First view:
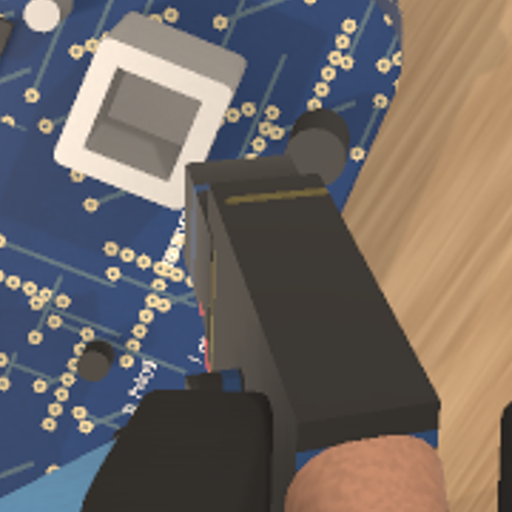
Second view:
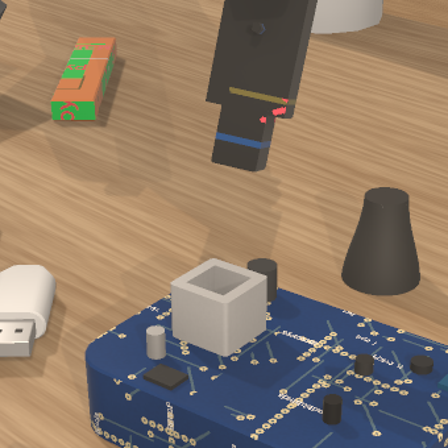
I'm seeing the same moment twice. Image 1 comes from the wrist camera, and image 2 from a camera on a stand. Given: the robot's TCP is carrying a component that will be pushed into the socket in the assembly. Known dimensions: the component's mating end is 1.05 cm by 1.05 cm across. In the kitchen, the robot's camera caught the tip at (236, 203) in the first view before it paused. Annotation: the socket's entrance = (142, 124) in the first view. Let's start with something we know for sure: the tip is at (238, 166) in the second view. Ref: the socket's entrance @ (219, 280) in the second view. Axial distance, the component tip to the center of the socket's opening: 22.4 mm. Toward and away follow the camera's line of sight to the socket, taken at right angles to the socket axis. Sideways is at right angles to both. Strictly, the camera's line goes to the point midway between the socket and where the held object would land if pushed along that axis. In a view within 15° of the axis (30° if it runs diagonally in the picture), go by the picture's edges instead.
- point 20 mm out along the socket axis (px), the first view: (103, 183)
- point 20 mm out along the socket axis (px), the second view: (218, 198)
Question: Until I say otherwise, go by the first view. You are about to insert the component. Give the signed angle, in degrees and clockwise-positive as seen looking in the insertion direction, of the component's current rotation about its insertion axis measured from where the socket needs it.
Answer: -21°
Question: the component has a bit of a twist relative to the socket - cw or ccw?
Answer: ccw
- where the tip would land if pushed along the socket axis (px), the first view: (261, 135)
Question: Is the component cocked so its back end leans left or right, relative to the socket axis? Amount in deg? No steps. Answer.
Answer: 19 degrees right
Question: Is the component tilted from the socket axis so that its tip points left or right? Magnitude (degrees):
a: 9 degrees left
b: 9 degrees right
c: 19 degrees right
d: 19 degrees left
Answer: d
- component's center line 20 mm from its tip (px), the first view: (277, 308)
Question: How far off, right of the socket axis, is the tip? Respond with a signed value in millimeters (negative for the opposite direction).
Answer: 12.8
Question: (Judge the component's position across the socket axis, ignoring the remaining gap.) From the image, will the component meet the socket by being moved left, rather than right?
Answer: Yes
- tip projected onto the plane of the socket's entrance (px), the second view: (238, 254)
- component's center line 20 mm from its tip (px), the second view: (256, 77)
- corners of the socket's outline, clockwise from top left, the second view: (186, 282), (214, 265), (251, 277), (223, 295)
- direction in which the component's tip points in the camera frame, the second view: [-0.20, 0.94, 0.28]
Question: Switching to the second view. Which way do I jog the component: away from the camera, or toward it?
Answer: toward
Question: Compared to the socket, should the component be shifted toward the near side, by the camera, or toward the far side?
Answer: Toward the near side, 13.1 mm.
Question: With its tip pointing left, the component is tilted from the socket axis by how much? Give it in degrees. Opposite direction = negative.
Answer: 12
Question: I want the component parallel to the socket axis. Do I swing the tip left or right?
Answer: right
